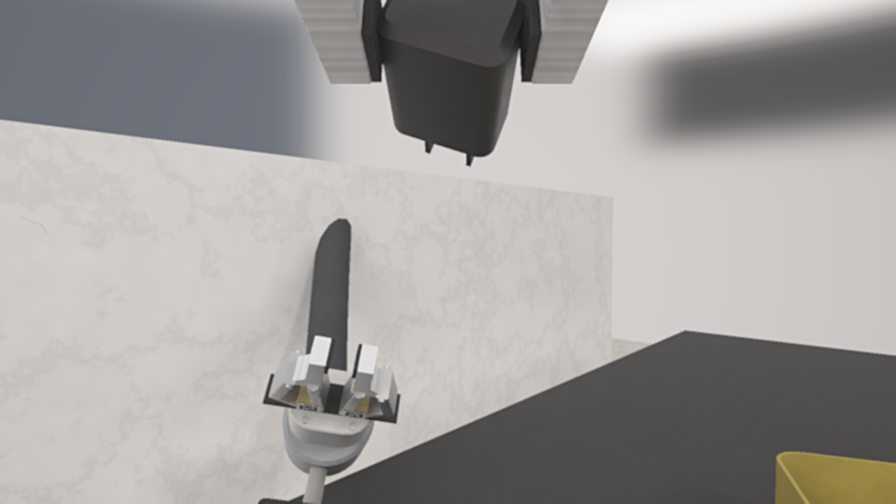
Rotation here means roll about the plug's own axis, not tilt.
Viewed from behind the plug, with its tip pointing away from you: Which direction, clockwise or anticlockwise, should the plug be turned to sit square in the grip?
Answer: anticlockwise
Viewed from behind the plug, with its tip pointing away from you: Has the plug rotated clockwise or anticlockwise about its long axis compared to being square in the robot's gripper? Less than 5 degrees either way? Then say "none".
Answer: clockwise
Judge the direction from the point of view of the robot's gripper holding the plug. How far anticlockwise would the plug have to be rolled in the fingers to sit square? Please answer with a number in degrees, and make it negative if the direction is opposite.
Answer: +20
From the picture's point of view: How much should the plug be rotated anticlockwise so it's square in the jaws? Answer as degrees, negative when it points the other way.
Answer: +20
